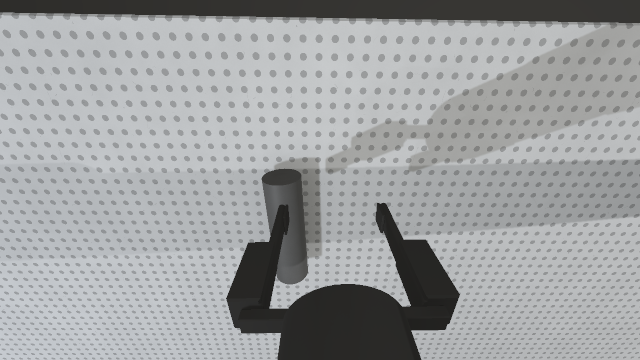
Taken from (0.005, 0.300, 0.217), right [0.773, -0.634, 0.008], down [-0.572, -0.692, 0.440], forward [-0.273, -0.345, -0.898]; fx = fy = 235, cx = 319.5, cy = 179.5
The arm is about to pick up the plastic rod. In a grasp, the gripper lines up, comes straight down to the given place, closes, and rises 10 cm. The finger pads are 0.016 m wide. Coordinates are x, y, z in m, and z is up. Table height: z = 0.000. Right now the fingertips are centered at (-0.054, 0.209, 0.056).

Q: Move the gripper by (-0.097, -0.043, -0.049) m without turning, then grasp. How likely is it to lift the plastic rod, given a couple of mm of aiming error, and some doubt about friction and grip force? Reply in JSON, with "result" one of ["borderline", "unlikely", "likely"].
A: {"result": "likely"}
